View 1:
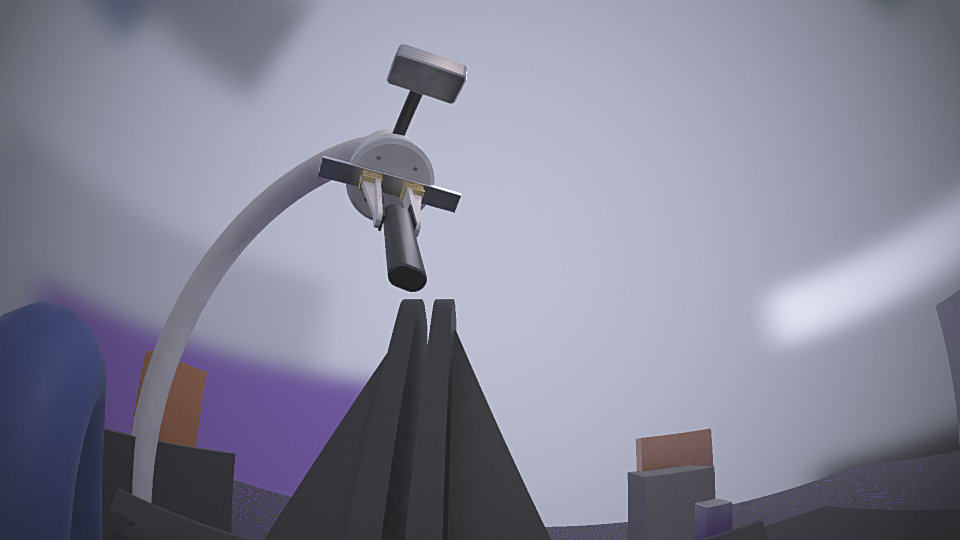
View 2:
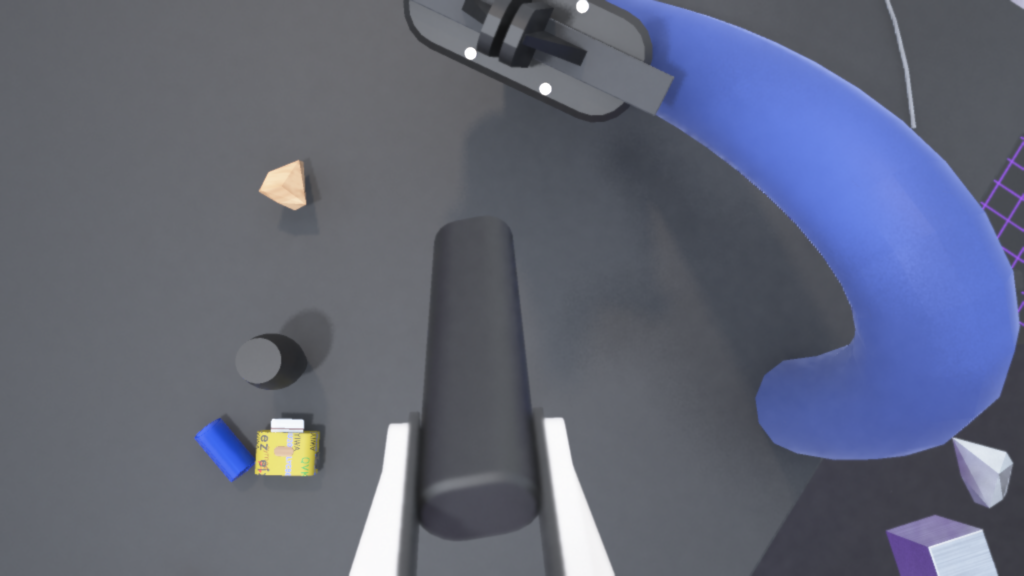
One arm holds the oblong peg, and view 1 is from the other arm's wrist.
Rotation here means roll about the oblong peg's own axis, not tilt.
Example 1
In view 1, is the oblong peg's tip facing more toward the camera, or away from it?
Toward
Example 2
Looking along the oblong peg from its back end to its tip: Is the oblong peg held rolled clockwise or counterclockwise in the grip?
Counterclockwise
